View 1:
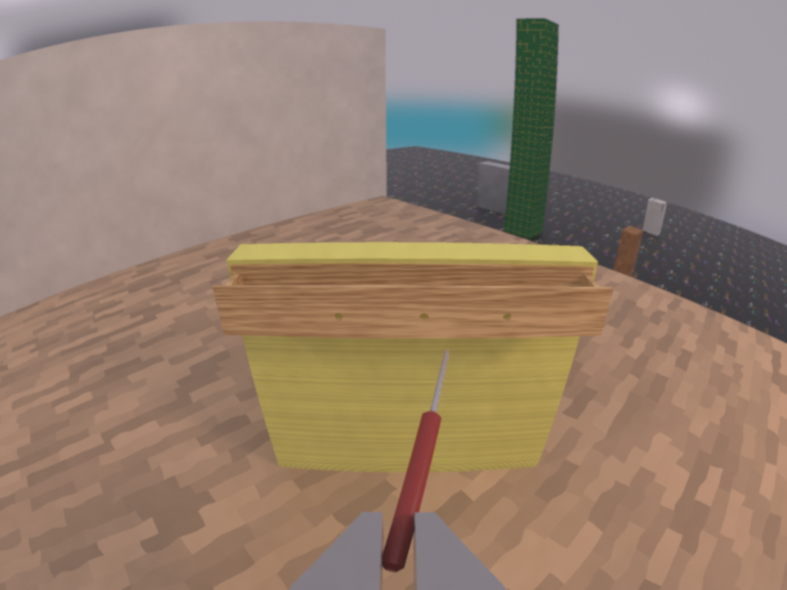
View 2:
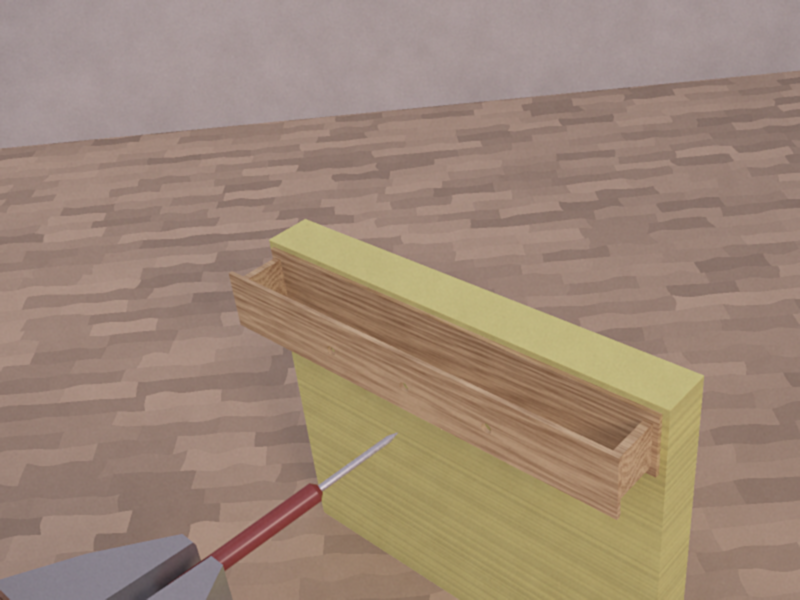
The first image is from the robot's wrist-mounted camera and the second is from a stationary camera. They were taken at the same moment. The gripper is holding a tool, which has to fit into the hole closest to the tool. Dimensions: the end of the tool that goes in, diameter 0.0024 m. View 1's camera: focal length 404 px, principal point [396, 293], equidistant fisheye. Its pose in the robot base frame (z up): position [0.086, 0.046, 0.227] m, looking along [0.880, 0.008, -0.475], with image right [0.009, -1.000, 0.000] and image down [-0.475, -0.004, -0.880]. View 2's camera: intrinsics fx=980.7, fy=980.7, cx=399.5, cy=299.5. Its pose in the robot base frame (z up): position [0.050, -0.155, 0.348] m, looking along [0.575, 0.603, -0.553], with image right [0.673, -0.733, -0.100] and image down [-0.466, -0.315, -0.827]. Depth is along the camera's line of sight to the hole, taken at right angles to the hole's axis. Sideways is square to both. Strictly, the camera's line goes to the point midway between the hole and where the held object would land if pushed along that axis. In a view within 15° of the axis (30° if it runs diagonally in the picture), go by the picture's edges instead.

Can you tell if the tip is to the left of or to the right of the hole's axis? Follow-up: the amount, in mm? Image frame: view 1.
8.0 mm right
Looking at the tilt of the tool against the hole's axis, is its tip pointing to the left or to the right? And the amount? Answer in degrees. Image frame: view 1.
16° right
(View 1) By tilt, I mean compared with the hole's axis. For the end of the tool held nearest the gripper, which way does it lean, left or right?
left
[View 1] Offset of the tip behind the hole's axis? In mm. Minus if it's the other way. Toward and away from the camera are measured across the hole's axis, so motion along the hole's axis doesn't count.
7.3
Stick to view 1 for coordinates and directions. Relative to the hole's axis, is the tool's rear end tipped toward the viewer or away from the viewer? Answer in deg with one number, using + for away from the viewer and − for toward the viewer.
10
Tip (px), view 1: [447, 348]
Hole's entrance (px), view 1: [423, 317]
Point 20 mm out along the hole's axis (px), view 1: [426, 345]
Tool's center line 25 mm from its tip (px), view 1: [436, 399]
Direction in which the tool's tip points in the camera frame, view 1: [0.25, -0.63, 0.74]
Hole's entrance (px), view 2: [403, 387]
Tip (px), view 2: [397, 432]
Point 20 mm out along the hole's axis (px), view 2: [362, 418]
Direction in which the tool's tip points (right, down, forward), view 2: [0.79, -0.54, 0.29]
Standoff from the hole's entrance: 13.8 mm
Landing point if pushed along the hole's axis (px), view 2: [425, 410]
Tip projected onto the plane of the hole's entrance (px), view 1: [444, 329]
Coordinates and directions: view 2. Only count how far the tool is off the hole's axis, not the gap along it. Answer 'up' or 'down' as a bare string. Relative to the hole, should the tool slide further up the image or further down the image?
up
